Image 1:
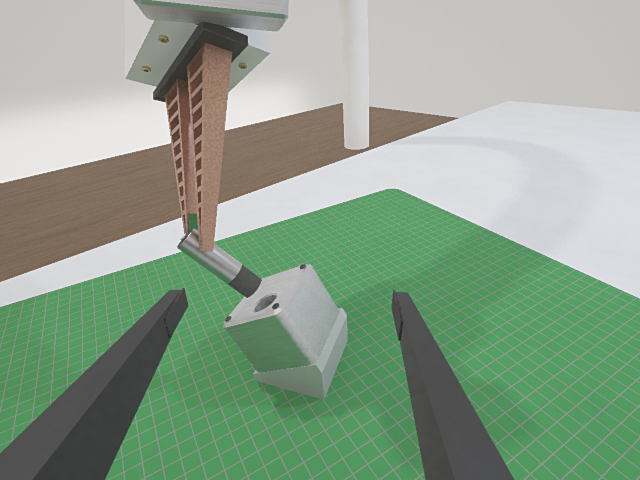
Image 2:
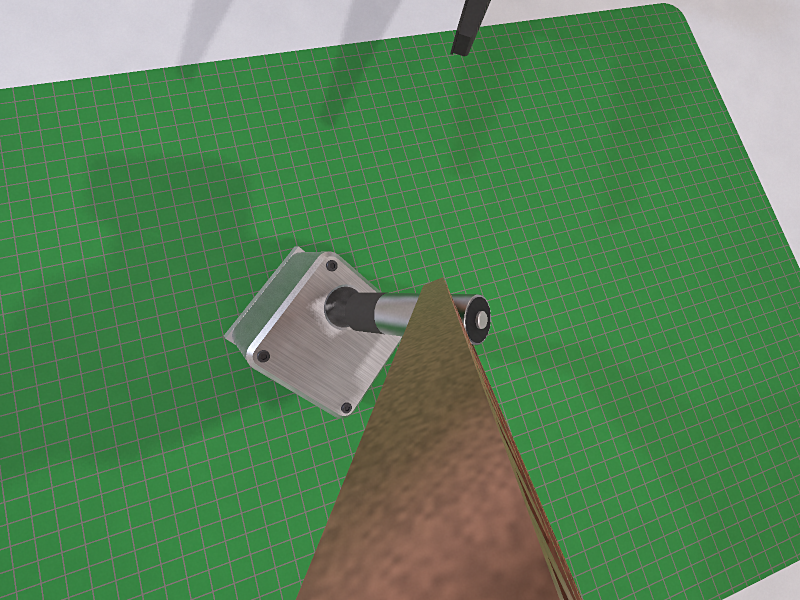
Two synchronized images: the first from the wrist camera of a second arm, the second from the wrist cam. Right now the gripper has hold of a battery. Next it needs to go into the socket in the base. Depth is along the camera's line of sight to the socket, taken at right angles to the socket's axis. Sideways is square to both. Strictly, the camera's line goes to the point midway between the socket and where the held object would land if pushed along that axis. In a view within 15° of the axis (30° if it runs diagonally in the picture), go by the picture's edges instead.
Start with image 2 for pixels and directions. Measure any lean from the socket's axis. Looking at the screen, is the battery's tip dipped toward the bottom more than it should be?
Yes

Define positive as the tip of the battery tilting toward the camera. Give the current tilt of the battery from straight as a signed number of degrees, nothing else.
15

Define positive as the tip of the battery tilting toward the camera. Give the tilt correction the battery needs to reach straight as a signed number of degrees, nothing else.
-15
